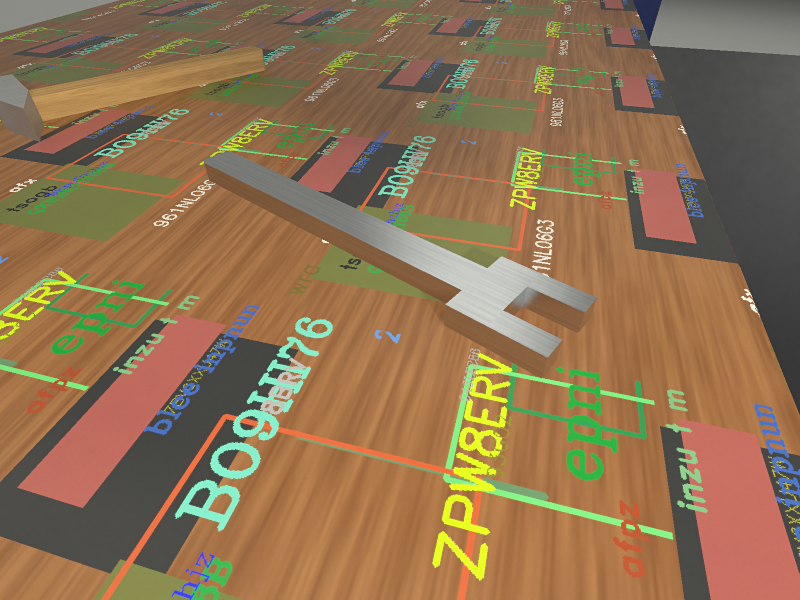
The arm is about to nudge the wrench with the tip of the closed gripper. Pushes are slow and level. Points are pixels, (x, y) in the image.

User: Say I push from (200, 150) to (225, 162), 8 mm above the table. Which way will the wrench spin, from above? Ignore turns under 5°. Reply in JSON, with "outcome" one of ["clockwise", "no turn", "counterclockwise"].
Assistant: {"outcome": "no turn"}
